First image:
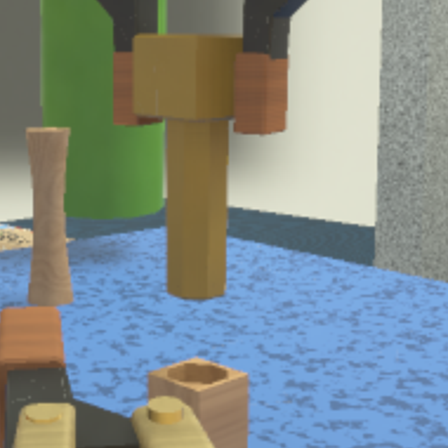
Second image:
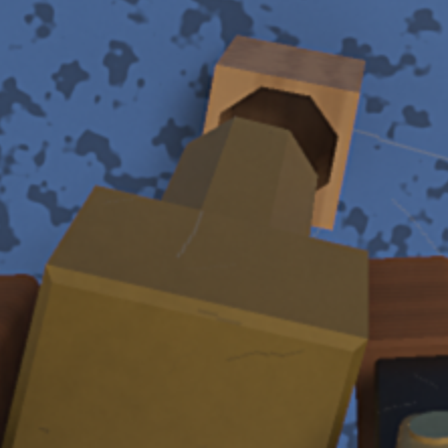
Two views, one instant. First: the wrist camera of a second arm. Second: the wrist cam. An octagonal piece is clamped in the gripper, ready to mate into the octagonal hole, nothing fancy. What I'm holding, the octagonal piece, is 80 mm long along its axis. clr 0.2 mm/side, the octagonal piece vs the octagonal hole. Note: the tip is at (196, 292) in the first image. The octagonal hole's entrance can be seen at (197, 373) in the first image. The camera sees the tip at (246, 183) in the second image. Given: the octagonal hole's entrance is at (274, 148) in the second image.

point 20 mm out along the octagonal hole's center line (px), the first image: (197, 311)
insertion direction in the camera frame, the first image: [0.01, 0.99, 0.13]
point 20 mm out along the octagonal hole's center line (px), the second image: (262, 182)
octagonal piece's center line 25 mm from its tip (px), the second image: (229, 243)
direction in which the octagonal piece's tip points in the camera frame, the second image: [-0.10, -0.22, 0.97]
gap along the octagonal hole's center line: 25.3 mm
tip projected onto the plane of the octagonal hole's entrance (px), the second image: (264, 140)
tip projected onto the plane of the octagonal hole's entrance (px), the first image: (195, 371)
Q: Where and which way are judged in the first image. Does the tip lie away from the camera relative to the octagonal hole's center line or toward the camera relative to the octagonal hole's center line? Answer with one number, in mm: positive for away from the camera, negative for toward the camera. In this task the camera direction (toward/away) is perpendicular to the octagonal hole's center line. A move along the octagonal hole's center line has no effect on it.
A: 2.0
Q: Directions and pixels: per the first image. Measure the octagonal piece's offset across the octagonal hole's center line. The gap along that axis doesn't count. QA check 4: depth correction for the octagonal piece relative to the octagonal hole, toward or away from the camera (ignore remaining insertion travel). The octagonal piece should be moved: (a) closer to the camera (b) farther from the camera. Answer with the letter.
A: a
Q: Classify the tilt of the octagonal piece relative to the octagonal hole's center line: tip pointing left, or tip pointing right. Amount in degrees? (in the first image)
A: 0.5 degrees left
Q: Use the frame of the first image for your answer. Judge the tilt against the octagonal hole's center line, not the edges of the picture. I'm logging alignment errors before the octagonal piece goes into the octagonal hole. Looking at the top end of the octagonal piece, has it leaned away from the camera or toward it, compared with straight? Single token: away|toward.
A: toward
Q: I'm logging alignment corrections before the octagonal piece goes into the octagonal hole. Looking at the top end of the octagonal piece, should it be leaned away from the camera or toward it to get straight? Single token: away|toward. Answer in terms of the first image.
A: away
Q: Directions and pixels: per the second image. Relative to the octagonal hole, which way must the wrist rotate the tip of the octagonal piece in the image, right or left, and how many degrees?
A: Right, 1.5 degrees
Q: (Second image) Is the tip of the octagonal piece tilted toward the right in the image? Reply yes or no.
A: no
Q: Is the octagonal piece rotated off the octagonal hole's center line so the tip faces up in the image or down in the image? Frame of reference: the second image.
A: up
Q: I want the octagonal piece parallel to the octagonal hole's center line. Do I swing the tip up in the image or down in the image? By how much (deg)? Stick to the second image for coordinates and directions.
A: 1.6 degrees down
